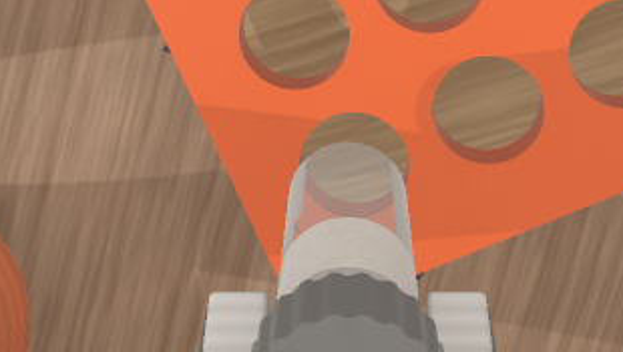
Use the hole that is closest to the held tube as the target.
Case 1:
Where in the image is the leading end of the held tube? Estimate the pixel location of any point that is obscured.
(347, 195)
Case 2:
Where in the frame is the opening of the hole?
(354, 165)
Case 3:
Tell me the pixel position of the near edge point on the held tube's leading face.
(353, 145)
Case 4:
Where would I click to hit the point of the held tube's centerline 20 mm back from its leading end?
(347, 261)
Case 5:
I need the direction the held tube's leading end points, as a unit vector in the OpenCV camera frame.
[0.00, -0.16, 0.99]
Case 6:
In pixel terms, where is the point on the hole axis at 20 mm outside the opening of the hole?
(348, 214)
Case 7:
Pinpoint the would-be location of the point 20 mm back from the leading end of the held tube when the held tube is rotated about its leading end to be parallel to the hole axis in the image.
(339, 257)
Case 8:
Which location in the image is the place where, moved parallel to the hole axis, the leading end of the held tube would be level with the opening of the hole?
(355, 128)
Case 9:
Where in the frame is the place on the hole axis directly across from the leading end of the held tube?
(345, 237)
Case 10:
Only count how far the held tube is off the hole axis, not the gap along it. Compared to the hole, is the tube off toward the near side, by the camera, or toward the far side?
Toward the near side, 6 mm.
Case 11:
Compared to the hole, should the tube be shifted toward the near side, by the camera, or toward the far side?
Toward the far side, 6 mm.
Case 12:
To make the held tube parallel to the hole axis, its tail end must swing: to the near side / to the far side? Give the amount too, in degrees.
1° to the near side
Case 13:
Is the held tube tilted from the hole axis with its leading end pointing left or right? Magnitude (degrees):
3° left
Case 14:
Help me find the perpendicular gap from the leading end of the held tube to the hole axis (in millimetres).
7
